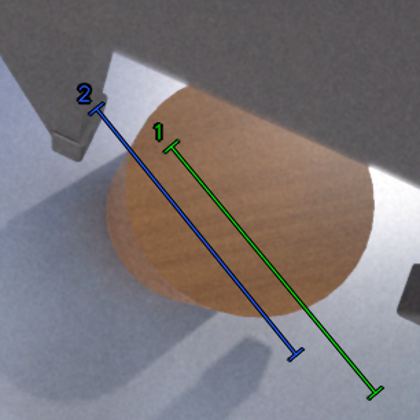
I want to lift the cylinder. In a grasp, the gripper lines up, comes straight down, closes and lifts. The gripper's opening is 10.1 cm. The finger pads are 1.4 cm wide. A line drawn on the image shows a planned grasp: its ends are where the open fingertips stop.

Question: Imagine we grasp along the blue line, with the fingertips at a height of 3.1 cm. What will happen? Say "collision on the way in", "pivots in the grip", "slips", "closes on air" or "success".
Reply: success
